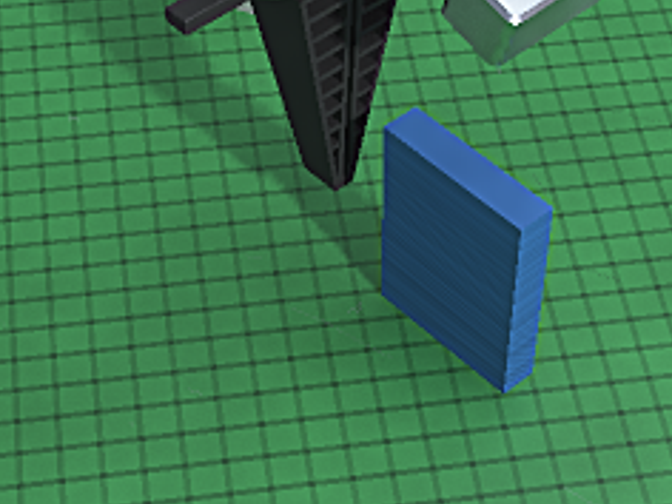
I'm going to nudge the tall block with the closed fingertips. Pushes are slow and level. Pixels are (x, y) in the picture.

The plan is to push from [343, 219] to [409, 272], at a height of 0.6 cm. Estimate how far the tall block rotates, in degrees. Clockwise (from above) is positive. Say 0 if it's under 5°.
0
